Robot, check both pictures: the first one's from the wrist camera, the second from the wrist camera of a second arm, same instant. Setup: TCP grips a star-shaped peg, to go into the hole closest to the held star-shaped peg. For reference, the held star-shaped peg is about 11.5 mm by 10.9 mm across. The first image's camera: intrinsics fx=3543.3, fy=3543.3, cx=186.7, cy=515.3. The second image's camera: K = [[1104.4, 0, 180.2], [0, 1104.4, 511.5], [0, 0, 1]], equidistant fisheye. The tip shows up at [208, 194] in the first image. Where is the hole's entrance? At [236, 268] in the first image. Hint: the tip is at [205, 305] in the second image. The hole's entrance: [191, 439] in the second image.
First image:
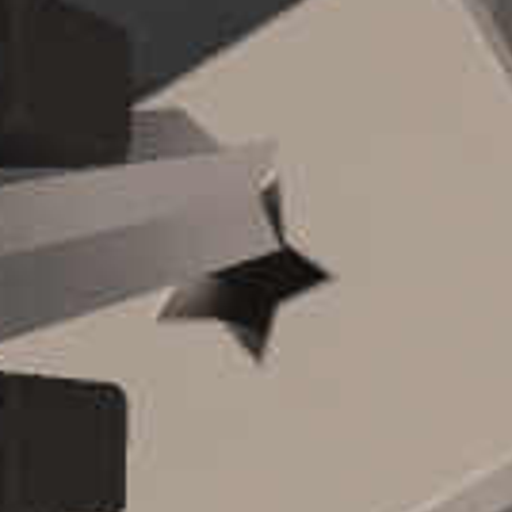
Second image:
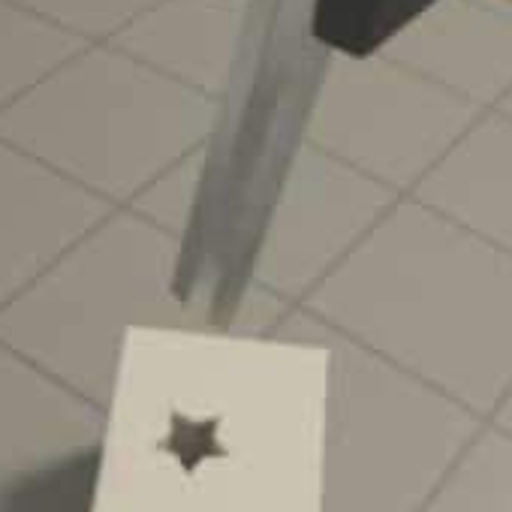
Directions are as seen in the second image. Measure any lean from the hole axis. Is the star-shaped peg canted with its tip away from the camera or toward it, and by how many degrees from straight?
Tip away from the camera, 4°
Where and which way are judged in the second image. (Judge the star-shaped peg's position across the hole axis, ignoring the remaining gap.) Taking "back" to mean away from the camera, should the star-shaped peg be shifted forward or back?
forward
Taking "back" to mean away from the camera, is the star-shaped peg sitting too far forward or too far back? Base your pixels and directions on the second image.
too far back
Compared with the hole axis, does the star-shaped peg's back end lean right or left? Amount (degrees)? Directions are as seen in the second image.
Right, 8 degrees
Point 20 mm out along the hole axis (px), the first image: [176, 243]
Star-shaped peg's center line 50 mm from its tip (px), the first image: [19, 236]
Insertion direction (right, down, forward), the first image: [0.22, 0.02, 0.98]
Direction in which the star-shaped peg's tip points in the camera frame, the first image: [0.20, -0.13, 0.97]
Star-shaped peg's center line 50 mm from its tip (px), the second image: [285, 56]
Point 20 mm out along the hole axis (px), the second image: [198, 366]
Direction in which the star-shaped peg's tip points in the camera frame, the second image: [-0.17, 0.44, 0.88]
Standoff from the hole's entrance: 29 mm
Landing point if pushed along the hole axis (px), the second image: [194, 417]
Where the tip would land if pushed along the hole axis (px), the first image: [291, 236]
